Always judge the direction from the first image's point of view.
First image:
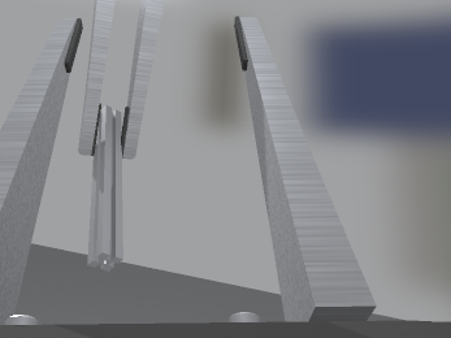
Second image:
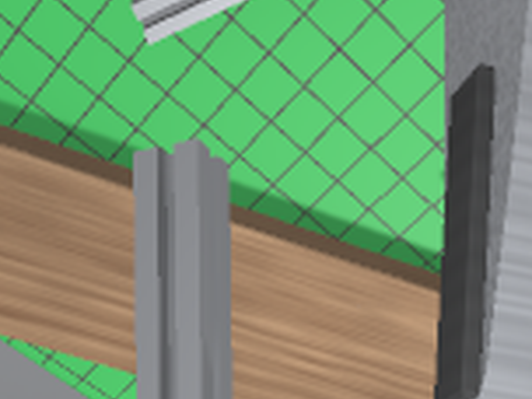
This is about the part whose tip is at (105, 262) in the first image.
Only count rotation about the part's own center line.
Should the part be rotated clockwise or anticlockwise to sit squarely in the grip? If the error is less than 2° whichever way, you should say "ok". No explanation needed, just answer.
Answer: anticlockwise
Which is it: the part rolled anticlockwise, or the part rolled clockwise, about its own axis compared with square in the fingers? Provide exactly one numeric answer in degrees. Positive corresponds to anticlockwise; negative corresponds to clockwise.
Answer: -25
